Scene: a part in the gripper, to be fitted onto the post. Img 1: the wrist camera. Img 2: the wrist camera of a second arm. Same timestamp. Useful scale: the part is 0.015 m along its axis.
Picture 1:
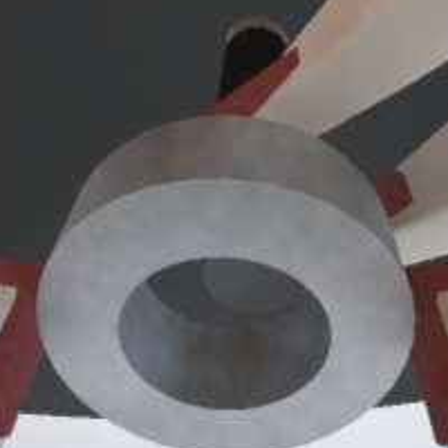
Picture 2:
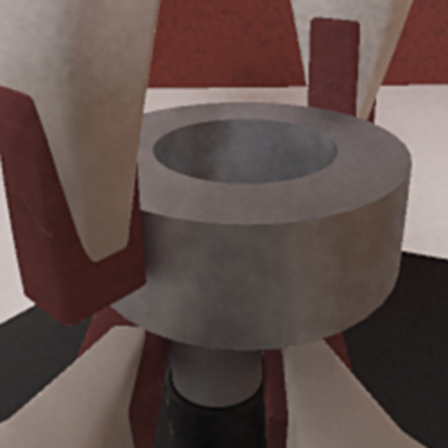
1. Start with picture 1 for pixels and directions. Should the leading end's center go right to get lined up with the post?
yes
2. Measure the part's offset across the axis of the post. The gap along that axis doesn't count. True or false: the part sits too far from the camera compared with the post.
False
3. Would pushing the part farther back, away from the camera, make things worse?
No
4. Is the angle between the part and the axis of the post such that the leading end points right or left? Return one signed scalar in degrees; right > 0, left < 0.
0.0
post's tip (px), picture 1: (255, 274)
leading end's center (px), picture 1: (229, 261)
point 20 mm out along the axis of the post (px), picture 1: (255, 388)
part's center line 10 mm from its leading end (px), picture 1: (225, 313)
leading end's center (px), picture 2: (244, 252)
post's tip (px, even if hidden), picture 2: (213, 260)
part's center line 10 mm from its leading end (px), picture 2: (245, 182)
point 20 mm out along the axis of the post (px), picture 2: (211, 112)
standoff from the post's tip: 1 mm
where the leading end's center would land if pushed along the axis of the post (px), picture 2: (244, 257)
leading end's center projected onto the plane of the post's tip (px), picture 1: (229, 257)
